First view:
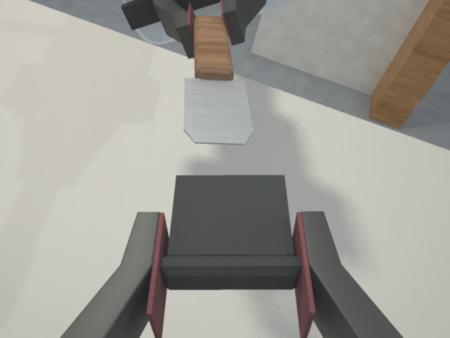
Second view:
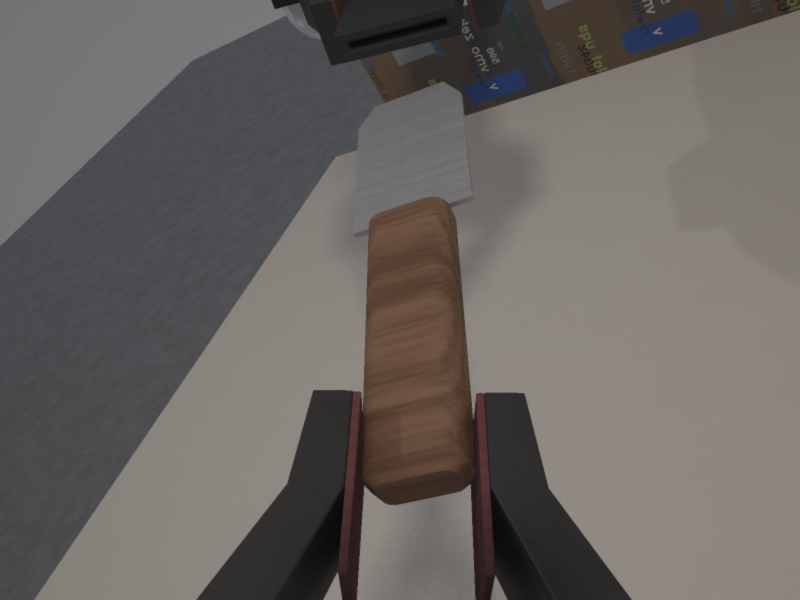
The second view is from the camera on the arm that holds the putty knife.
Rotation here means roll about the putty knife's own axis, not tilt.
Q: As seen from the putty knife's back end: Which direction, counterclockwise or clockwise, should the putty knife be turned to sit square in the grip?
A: Clockwise
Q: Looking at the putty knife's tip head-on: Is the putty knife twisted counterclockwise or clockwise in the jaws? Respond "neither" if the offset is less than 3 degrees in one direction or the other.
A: Clockwise
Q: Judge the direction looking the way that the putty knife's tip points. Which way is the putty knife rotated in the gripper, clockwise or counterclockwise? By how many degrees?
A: Counterclockwise, 22 degrees
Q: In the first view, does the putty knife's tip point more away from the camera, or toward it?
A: Toward
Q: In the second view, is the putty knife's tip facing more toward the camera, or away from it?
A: Away
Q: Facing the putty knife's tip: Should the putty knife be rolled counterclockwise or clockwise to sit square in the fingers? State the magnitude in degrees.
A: Counterclockwise, 22 degrees
